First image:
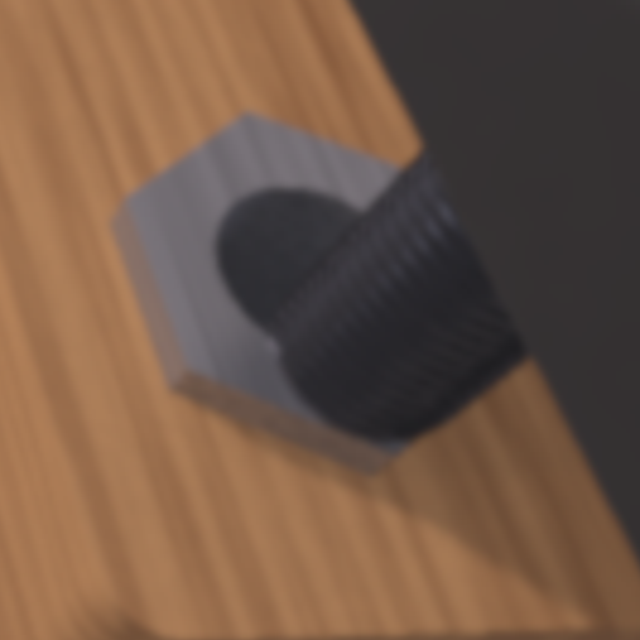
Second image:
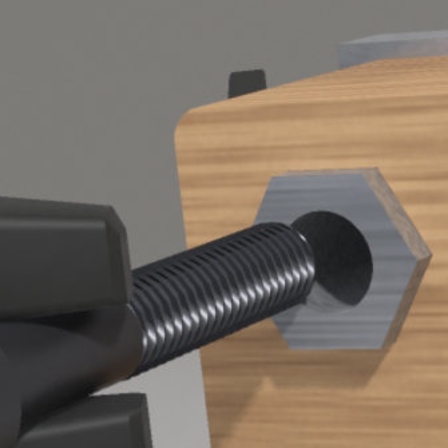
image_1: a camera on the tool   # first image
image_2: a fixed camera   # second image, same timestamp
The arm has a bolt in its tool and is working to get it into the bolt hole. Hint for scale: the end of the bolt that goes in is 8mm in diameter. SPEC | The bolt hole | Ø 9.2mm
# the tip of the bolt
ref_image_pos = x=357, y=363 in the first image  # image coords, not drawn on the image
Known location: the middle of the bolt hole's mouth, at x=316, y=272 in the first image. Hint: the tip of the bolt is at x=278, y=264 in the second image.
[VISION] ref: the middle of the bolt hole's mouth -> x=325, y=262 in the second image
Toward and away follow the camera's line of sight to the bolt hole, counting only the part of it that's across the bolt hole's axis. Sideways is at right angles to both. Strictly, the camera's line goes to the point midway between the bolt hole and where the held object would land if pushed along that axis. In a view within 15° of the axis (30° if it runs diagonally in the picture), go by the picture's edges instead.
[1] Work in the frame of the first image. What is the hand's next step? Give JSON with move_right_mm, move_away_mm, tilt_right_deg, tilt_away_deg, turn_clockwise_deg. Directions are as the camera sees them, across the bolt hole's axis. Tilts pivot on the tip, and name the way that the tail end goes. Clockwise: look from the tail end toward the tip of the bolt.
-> {"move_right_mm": -3.8, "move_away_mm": 2.7, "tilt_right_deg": 0, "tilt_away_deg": 0, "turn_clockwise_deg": 0}
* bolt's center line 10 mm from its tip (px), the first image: x=447, y=280
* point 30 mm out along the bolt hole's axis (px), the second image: x=138, y=340
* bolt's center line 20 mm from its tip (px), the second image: x=156, y=313
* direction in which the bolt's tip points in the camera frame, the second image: [0.41, -0.18, 0.90]
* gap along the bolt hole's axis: 0.2 mm
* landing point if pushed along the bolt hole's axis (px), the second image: x=279, y=263
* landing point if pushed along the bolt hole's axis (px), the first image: x=356, y=364
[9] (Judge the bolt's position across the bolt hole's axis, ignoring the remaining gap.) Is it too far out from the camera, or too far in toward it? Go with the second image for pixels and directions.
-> Too far out from the camera, 4.4 mm.
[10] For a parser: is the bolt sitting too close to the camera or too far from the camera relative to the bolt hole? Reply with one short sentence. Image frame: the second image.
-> It is too far from the camera.
